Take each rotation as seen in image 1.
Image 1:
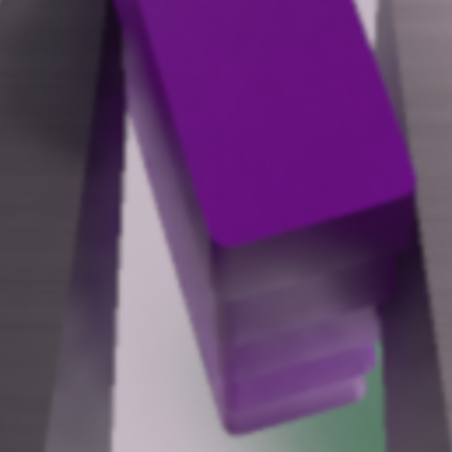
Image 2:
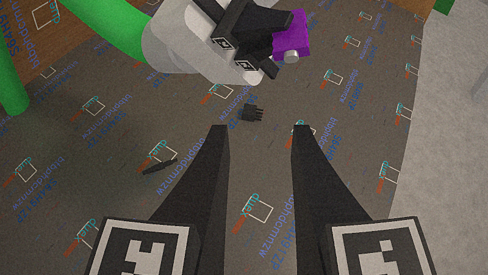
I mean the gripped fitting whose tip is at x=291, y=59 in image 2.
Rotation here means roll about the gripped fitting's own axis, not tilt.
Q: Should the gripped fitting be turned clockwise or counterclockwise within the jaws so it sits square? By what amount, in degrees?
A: 17 degrees clockwise
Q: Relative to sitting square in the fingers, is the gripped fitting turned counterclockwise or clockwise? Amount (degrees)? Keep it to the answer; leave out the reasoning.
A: 17 degrees counterclockwise
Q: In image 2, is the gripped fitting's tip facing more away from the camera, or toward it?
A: Toward
